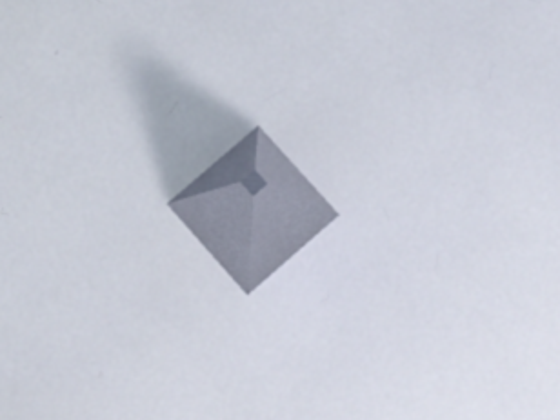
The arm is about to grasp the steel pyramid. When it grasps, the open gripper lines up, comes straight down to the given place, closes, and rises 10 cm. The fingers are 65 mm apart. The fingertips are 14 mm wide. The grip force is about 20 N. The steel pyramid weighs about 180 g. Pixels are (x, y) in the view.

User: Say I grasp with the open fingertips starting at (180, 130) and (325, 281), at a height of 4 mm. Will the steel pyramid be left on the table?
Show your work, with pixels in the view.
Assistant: Way in: clear.
The fingers overlap it by 37 mm from their tips.
Width at the pads: 34 mm
Once gripped, the pads press on it about 20° from head-on.
Weight: about 180 g
Center of mass: (253, 202), 0 mm horizontally from the middle of where it's gripped
The pads can hold that.
Answer: No.
